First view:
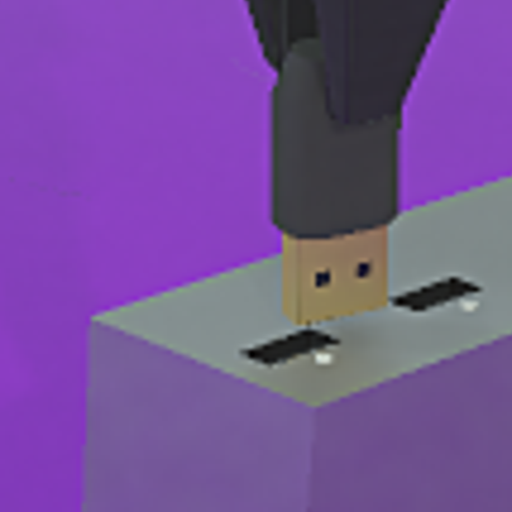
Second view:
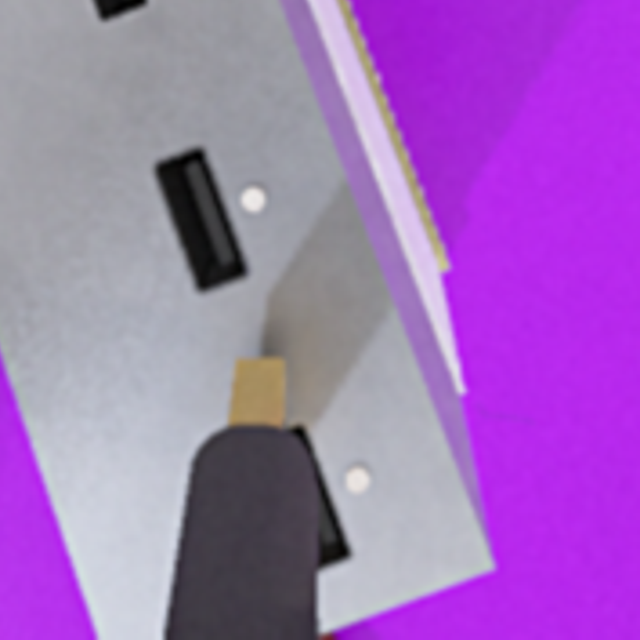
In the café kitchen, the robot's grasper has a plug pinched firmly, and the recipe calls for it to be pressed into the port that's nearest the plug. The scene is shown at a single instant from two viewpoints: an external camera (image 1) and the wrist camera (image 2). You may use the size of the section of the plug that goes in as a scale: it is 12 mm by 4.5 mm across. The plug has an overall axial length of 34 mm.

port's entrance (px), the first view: (289, 347)
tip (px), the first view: (334, 310)
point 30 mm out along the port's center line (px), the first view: (306, 104)
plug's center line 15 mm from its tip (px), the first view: (335, 195)
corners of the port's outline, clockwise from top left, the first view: (237, 354), (309, 328), (341, 340), (269, 366)
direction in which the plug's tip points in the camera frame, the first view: [0.05, 0.84, 0.54]
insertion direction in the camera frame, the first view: [-0.02, 0.88, 0.48]
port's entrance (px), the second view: (302, 499)
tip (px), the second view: (259, 422)
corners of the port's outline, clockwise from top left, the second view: (252, 441), (304, 421), (354, 557), (301, 577)
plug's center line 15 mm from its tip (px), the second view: (250, 541)
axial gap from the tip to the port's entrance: 2.2 mm
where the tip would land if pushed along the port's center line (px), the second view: (261, 409)
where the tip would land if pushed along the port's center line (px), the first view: (333, 327)
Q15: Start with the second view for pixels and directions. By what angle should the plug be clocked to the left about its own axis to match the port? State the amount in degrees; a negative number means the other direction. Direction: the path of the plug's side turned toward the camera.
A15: 22
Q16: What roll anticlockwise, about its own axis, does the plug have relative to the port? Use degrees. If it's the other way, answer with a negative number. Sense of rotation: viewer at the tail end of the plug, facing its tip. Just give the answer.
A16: -22
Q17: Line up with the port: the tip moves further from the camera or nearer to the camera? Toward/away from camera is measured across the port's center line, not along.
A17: further
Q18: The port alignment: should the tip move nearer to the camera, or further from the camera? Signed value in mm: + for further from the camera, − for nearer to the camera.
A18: 7.2
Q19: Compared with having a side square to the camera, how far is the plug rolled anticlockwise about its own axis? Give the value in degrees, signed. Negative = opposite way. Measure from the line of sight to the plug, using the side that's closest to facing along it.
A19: 4
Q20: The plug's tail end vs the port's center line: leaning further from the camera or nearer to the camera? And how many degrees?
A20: 5° further
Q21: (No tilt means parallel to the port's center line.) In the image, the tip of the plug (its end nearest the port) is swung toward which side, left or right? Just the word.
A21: left
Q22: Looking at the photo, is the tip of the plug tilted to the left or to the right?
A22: To the left.
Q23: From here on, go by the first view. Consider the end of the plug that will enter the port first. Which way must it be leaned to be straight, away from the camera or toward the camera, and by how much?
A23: Toward the camera, 4°
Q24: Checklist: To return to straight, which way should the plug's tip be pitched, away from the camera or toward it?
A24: The tip should be pitched 4° toward the camera.
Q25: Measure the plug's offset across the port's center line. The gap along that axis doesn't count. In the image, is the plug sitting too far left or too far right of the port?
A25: Right
